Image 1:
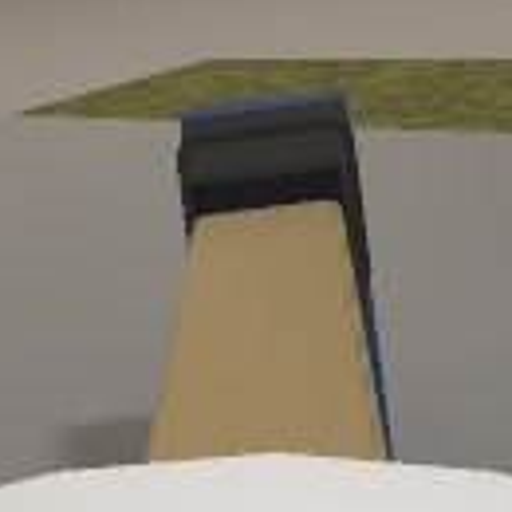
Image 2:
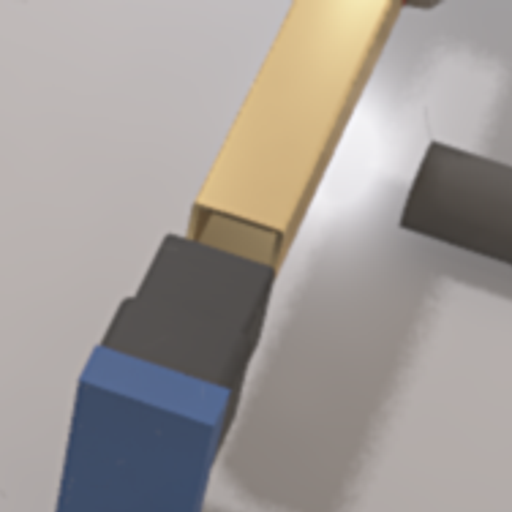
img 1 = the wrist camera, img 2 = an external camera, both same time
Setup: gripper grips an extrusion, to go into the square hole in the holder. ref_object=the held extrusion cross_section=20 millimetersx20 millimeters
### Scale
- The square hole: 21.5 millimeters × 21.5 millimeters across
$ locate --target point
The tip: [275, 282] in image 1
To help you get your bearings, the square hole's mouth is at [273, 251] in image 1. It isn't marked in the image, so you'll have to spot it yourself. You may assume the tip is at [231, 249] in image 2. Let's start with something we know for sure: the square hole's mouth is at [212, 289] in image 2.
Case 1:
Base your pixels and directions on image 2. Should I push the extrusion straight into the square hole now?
No. Move the extrusion 0.7 mm closer to the camera. Then guide it straight in.

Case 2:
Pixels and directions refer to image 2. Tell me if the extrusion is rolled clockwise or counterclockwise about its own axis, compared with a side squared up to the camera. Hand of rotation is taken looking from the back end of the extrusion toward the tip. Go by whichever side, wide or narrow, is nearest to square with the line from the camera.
clockwise
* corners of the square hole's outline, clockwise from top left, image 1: [189, 185], [339, 166], [358, 316], [208, 335]
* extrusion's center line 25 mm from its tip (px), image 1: [276, 343]
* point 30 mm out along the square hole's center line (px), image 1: [273, 317]
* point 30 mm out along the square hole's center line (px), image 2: [259, 192]
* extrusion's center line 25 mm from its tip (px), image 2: [269, 169]
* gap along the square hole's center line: 12.9 mm
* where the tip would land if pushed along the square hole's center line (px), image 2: [211, 291]
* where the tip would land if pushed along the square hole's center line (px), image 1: [275, 255]
